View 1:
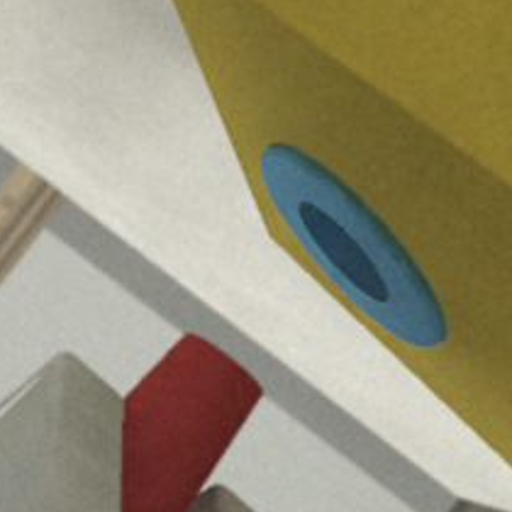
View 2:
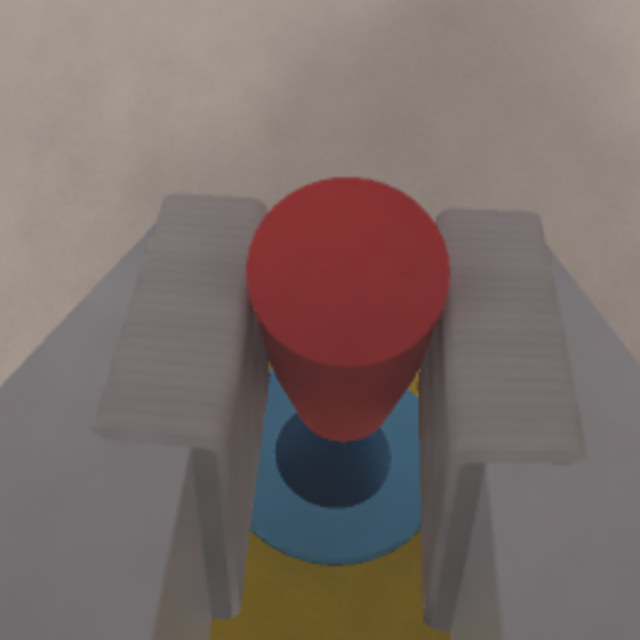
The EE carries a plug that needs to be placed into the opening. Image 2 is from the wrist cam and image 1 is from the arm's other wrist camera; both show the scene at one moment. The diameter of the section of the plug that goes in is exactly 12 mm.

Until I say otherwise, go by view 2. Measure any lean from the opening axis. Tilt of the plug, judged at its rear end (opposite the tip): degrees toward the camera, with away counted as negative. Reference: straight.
14°

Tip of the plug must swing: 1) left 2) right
1

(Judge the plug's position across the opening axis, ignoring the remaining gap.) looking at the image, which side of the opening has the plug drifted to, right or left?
left
